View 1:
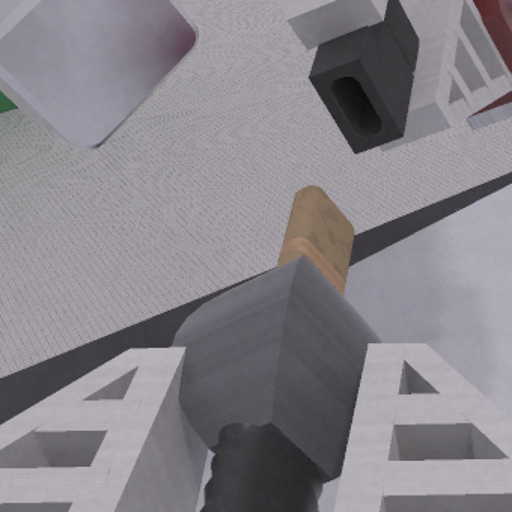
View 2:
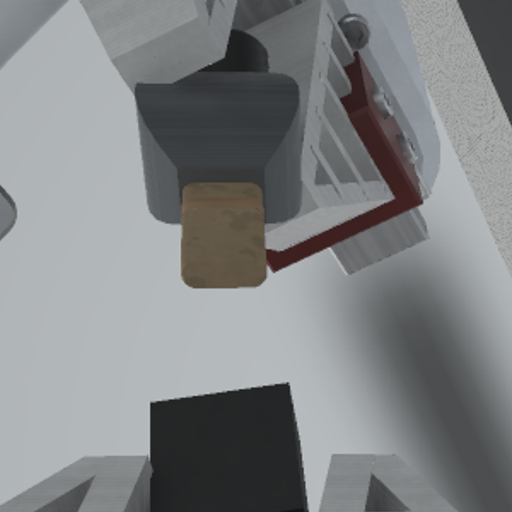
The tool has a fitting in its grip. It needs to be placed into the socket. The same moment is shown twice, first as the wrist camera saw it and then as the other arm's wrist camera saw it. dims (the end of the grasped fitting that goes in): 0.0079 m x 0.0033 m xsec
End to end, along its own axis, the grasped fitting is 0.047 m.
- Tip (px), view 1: (325,212)
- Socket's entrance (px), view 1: (356,108)
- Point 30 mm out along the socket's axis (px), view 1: (319,265)
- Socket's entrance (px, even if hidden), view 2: (227,422)
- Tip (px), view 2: (224,274)
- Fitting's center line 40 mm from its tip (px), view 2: (220,77)
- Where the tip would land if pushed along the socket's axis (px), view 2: (233,407)
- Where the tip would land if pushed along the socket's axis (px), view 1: (349,117)

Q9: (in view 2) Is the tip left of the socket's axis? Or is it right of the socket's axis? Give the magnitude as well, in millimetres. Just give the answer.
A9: Right, 0.5 mm

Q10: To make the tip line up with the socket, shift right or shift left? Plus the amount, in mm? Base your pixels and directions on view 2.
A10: Left, 0.5 mm

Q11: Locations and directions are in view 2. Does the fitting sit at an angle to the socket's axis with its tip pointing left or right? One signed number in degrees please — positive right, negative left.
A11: -2

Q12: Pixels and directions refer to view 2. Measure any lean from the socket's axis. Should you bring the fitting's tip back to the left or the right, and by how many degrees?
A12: The right, 2°

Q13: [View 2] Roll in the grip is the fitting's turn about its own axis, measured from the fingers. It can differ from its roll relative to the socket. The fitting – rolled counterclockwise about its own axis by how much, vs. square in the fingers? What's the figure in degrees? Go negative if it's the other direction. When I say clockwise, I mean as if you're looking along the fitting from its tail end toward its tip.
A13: 28

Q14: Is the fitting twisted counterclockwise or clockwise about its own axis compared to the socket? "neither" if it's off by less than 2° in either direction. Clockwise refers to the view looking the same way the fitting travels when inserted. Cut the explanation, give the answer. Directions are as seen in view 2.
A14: Counterclockwise

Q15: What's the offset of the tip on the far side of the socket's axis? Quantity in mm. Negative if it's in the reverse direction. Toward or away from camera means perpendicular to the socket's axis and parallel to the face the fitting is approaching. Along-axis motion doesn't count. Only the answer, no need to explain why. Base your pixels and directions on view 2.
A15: -1.5

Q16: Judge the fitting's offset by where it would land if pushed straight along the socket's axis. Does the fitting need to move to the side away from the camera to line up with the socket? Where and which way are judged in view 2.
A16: Yes
